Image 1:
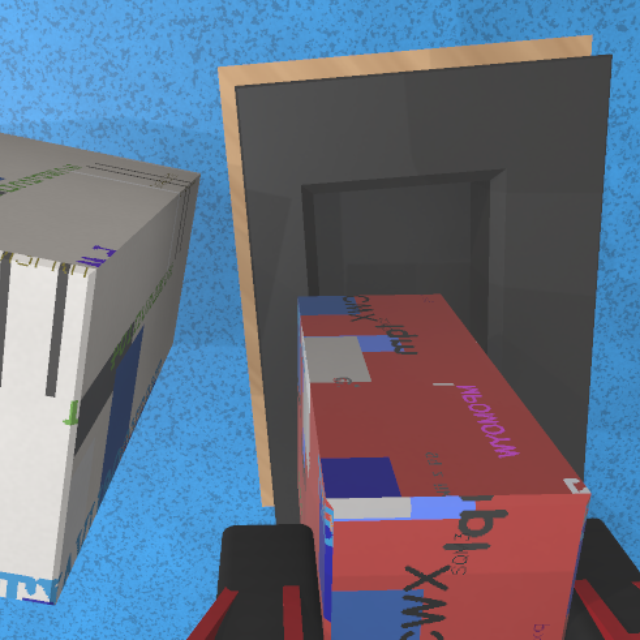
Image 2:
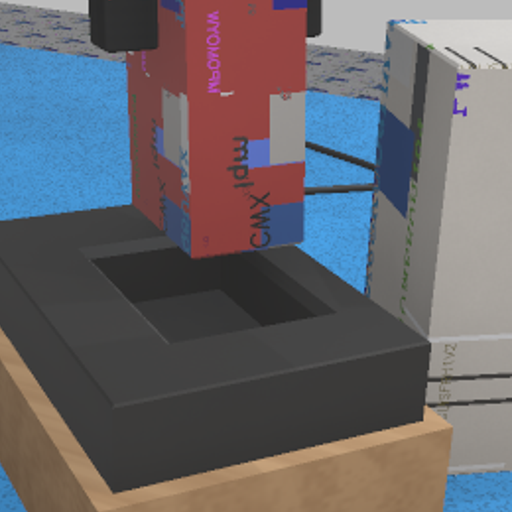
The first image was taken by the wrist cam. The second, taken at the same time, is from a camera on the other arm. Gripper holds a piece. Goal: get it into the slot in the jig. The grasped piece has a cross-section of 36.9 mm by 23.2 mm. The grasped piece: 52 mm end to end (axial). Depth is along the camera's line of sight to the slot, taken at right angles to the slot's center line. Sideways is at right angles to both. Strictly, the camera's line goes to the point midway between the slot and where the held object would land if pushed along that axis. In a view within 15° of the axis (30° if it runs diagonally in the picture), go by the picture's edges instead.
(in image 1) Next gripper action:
Tilt the piece's back end 3.2° toward the camera, pivoting on its leading end. Roll it 3.9° counterclockwise, as seen from its back end. Shift the piece 11.9 mm right and 9.0 mm toward the camera. Then guide it straight in.
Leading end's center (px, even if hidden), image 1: (364, 394)
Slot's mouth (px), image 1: (406, 312)
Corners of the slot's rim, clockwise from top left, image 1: (313, 195), (494, 181), (489, 417), (328, 428)
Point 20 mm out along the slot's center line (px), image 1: (431, 357)
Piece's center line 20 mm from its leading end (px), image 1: (385, 462)
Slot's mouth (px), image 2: (200, 278)
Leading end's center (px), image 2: (213, 224)
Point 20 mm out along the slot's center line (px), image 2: (202, 181)
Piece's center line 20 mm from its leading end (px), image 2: (212, 128)
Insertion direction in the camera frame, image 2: [-0.03, 0.92, 0.39]
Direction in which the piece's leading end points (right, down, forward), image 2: [0.01, 0.93, 0.36]
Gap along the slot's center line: 5.8 mm
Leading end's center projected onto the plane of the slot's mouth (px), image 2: (213, 251)
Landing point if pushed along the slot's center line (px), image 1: (360, 379)

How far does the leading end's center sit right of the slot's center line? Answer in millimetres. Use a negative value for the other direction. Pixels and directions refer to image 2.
2.5

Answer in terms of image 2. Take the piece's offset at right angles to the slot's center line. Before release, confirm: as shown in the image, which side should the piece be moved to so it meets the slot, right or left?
Left
